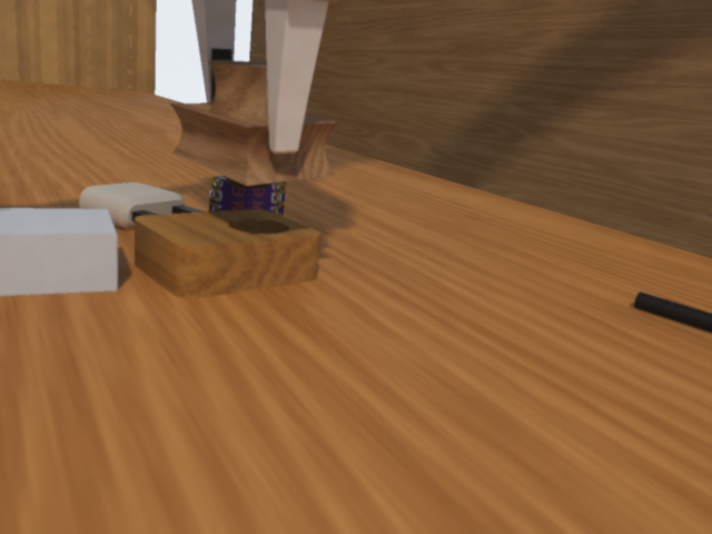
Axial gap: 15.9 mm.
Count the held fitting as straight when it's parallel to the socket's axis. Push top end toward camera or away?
away

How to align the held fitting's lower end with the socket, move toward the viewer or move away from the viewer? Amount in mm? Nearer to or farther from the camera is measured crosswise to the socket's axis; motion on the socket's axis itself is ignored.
toward, 1.2 mm

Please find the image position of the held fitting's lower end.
[250, 182]

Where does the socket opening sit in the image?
[258, 226]

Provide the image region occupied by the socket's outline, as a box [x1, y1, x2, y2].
[228, 218, 288, 233]

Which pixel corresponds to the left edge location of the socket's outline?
[228, 223]

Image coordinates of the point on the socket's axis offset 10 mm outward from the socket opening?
[260, 199]

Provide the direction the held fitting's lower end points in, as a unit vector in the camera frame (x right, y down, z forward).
[-0.07, 0.93, 0.36]

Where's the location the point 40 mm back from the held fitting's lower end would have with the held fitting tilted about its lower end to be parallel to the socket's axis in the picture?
[257, 69]

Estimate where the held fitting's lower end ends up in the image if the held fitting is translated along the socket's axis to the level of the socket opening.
[248, 224]

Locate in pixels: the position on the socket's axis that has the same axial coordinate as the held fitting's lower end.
[261, 184]
